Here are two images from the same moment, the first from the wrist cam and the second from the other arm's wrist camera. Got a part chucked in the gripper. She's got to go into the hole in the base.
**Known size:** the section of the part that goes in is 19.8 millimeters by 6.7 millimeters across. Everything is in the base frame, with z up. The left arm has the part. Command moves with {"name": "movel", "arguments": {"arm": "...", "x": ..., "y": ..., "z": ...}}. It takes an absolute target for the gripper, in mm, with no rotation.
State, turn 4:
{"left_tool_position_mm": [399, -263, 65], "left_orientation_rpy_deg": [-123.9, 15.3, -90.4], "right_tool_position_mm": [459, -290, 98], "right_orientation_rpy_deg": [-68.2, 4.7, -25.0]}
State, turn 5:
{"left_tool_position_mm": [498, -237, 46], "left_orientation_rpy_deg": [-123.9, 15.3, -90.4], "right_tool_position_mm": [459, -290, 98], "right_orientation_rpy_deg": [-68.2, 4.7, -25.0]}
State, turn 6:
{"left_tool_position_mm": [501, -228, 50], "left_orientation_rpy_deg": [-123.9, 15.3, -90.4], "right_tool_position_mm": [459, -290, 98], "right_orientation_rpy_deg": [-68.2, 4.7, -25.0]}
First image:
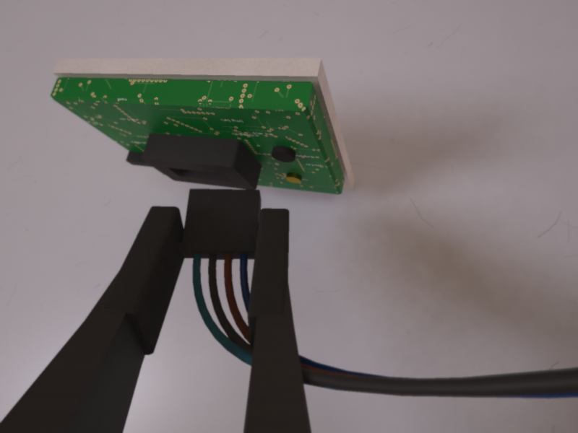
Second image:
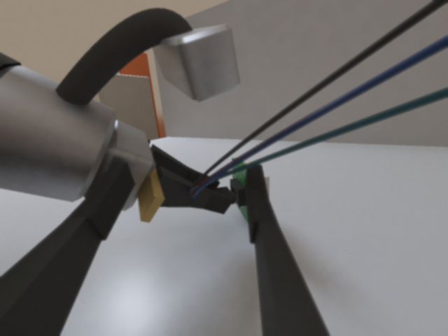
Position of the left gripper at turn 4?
[399, -263, 65]
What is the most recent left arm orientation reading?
[-123.9, 15.3, -90.4]
